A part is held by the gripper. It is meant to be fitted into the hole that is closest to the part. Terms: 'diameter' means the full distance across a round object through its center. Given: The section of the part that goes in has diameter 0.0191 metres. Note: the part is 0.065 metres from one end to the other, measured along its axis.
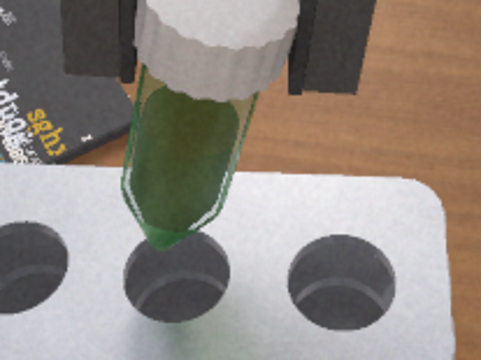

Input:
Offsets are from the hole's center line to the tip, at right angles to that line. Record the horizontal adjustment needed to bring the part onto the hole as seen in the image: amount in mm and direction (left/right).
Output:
1.8 mm right

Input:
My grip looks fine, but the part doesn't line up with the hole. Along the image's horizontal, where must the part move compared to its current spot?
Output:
To the right of it.

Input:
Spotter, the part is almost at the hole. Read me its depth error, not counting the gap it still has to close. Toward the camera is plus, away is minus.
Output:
-5.8 mm

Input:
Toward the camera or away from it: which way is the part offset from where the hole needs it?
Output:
Away

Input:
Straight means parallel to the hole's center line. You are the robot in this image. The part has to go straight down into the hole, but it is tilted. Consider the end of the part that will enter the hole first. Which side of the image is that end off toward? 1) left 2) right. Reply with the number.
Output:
1

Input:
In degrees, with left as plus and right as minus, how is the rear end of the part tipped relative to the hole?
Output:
-14°
